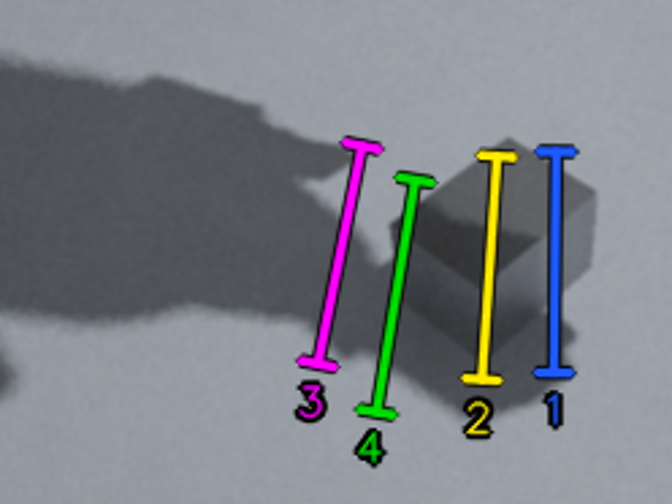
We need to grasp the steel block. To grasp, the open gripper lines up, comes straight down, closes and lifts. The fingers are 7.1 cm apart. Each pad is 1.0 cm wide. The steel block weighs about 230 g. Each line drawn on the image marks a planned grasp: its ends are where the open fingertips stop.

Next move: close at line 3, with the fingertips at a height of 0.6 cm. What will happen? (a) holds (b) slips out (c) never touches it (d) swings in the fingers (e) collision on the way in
c
